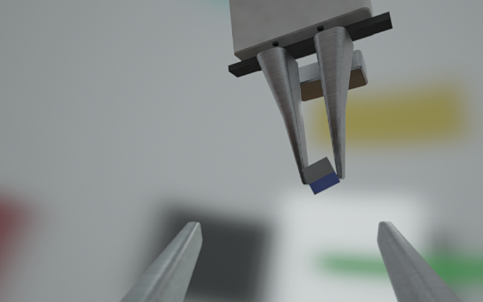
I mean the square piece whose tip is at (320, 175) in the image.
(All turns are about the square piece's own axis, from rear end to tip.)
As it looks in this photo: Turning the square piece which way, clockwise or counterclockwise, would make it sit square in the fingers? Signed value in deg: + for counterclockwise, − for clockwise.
-17.3
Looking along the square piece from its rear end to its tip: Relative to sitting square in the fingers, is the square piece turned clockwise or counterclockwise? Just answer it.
clockwise
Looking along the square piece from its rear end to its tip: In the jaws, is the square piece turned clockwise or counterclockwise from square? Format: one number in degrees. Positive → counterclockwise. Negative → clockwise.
-17.3
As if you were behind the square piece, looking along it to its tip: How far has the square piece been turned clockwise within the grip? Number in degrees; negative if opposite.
17.3
